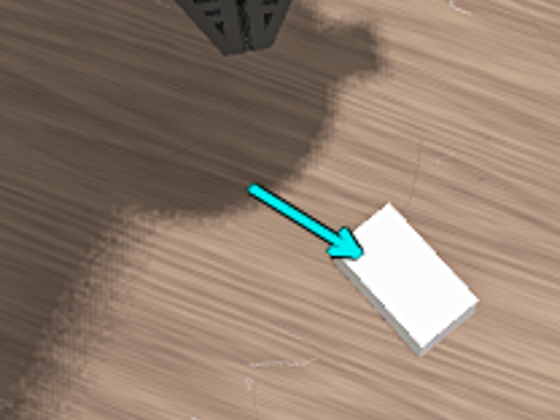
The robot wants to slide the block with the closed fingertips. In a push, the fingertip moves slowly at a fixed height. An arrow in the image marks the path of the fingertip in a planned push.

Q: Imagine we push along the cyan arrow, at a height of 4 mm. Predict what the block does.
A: It slides along with almost no turn.
